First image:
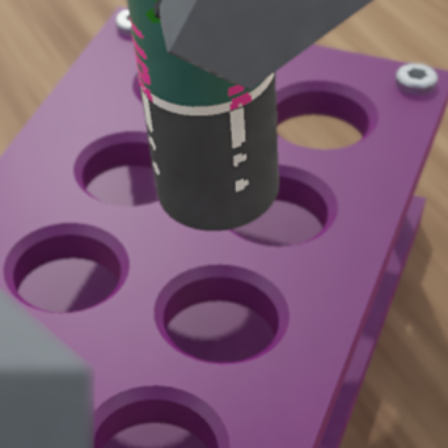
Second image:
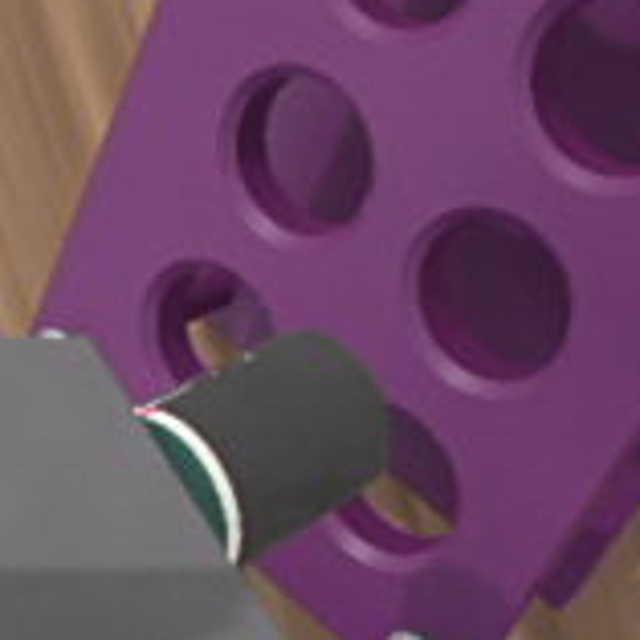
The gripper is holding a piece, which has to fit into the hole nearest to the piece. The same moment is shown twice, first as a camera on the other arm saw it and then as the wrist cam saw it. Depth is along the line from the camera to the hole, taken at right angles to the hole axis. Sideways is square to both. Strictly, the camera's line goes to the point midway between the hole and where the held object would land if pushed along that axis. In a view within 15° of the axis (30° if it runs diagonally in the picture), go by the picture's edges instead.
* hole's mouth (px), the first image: (221,312)
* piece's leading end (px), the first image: (217,188)
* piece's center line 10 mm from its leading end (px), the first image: (211,126)
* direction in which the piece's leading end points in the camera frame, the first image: [0.18, 0.63, 0.75]
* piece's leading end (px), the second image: (323,411)
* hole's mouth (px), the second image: (485,304)
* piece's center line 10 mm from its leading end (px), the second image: (241,457)
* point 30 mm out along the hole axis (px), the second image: (305,405)
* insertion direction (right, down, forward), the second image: [0.55, -0.28, 0.79]
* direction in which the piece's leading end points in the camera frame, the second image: [0.63, -0.32, 0.70]
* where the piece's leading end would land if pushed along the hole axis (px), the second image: (469,326)
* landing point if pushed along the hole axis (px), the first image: (211,326)

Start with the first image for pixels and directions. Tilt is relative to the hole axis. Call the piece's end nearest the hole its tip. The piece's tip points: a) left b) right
b

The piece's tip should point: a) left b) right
a

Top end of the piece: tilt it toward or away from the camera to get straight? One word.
away

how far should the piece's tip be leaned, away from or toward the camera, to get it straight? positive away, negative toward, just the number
-5°

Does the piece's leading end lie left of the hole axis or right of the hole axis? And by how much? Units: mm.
1.2 mm left

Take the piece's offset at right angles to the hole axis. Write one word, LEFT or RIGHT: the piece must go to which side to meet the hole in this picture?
RIGHT

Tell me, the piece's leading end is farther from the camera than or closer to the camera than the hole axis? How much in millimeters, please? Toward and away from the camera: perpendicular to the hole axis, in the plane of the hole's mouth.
2.7 mm closer

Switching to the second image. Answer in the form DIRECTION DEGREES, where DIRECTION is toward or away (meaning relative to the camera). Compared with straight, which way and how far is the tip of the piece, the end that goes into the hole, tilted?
toward 7

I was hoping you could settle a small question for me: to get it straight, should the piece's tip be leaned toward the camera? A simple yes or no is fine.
No
